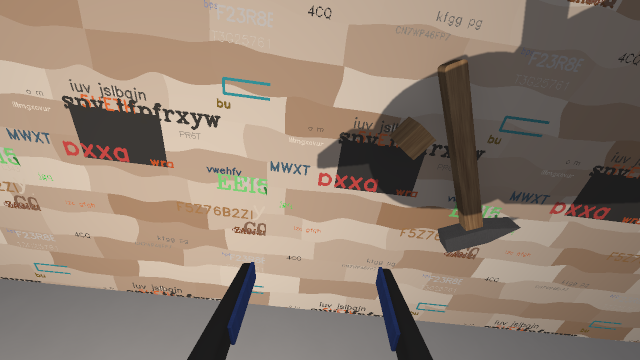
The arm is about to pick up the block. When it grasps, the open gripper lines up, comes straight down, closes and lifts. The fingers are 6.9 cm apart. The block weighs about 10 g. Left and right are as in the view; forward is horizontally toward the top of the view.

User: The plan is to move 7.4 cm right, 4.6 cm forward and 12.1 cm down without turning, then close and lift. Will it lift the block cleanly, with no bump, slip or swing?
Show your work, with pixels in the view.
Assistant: Open fingertips: (362, 133) and (436, 136)
Their height above the table: 1.6 cm
Way in: clear.
The fingers overlap it by 1.7 cm from their tips.
Width at the pads: 2.8 cm
Once gripped, the pads press on it head-on.
Weight: about 10 g
Center of mass: (411, 137), 0.2 cm horizontally from the middle of where it's gripped
The pads can hold that.
Answer: Yes
